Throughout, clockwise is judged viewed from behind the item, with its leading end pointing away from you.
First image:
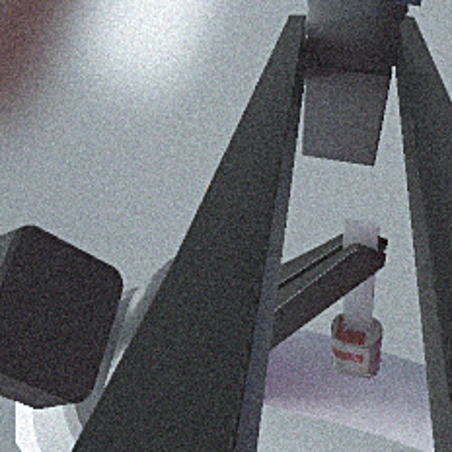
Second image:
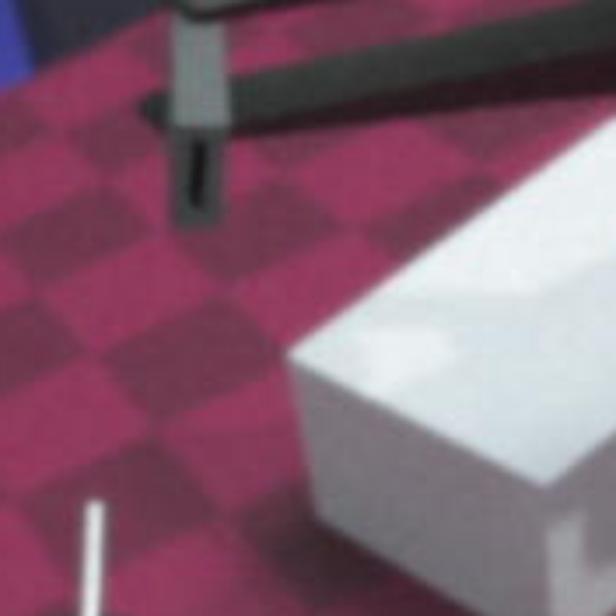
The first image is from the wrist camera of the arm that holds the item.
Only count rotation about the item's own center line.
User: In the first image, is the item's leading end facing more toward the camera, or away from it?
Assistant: Away
